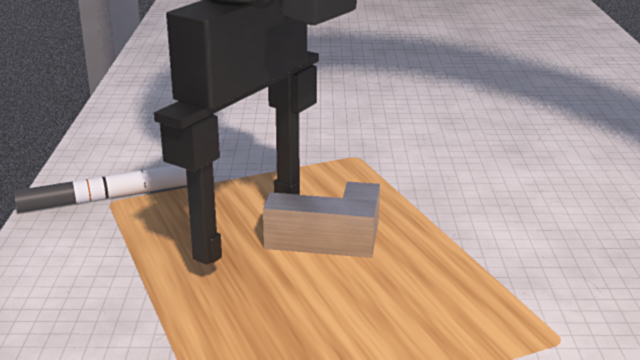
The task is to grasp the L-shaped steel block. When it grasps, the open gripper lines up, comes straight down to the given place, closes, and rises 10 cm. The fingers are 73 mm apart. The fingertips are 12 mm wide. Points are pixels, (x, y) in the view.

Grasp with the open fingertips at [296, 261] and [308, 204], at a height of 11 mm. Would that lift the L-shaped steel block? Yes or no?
Yes
